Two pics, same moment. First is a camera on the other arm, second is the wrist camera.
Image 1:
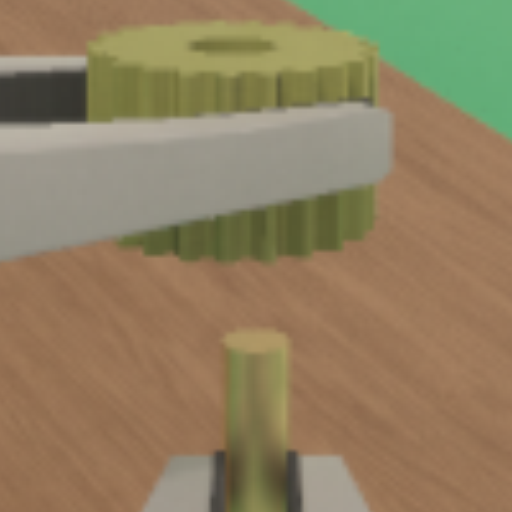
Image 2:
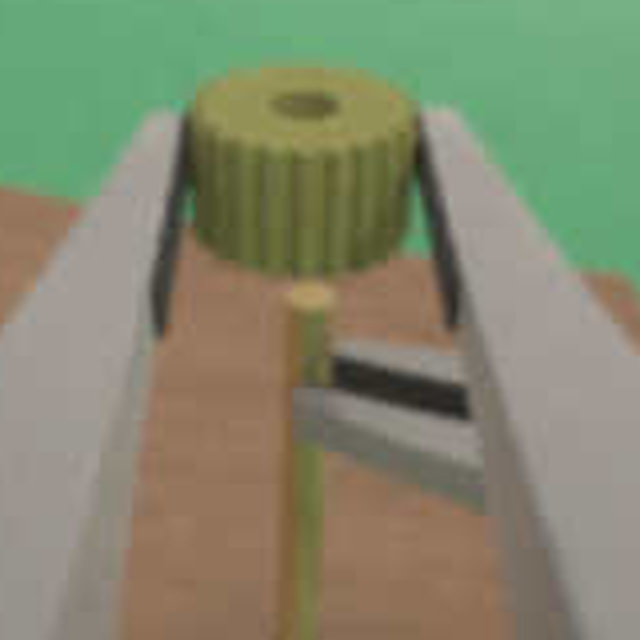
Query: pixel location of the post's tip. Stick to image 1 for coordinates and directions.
(256, 340)
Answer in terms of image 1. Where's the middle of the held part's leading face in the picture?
(231, 219)
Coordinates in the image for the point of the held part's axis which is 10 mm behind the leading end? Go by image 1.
(232, 107)
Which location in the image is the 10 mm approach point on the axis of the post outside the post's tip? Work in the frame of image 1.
(256, 233)
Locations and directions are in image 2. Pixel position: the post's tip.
(311, 296)
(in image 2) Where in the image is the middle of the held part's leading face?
(300, 225)
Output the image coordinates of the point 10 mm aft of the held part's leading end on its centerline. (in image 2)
(302, 148)
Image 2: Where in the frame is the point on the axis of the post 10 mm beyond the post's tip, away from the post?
(313, 226)
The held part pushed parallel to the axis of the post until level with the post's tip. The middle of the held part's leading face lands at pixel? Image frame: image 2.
(297, 303)
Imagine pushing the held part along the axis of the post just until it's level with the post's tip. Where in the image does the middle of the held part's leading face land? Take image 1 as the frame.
(231, 337)
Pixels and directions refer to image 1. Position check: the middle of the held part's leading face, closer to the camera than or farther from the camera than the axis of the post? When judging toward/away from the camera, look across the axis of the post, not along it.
Farther
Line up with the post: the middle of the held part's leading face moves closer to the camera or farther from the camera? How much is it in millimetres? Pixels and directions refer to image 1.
0.8 mm closer
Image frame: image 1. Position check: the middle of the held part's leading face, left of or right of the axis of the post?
Left
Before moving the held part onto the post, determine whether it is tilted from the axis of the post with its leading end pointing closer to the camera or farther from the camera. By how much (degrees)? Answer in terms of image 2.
1 degree closer
